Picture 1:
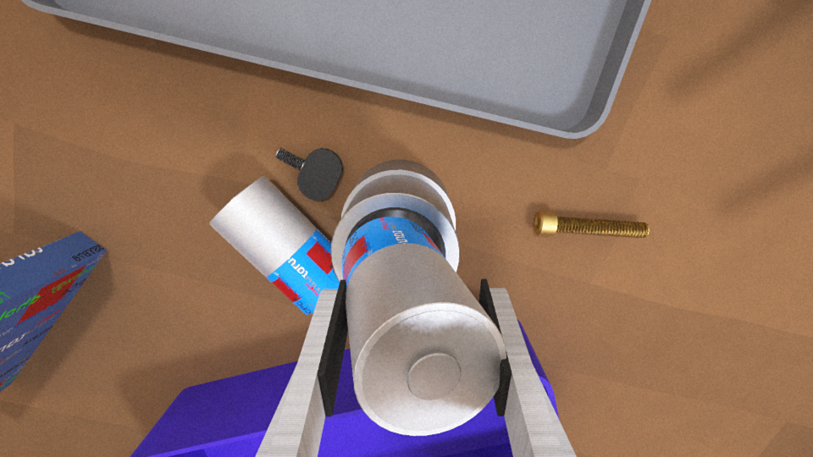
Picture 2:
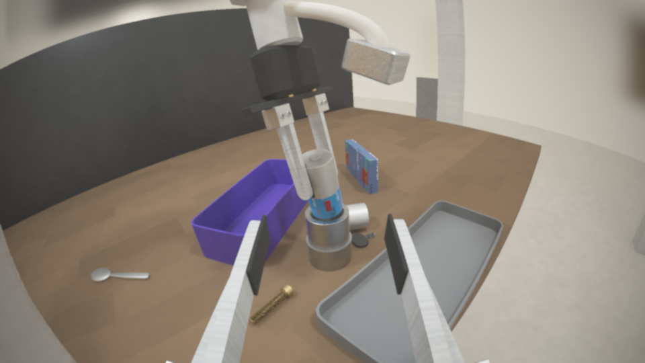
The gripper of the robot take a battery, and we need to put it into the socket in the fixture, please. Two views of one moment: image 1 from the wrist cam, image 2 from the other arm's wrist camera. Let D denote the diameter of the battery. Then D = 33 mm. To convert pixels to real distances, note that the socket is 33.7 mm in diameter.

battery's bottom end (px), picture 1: x=389, y=261
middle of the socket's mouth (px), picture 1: x=395, y=256
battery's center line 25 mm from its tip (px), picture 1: x=401, y=294
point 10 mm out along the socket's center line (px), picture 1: x=393, y=267
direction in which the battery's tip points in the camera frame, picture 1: [-0.19, -0.31, 0.93]
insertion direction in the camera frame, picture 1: [0.01, -0.31, 0.95]
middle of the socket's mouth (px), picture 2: x=326, y=211
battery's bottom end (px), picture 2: x=327, y=207
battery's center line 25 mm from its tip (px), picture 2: x=322, y=189
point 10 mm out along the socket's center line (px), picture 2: x=326, y=203
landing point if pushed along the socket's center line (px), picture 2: x=327, y=210
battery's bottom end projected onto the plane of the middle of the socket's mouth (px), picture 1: x=389, y=257

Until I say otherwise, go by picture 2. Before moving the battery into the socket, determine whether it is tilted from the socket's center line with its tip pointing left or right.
right

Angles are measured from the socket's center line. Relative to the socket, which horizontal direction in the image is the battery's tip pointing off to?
Right

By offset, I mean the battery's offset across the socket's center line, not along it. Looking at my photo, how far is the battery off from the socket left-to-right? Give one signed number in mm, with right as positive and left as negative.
+0.7 mm

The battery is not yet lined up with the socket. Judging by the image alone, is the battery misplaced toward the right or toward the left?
Toward the right

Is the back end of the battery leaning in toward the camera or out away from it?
toward

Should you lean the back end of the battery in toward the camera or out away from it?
away

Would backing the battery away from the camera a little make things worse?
Yes

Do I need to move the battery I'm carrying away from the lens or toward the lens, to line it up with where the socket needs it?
I need to move it toward the lens.
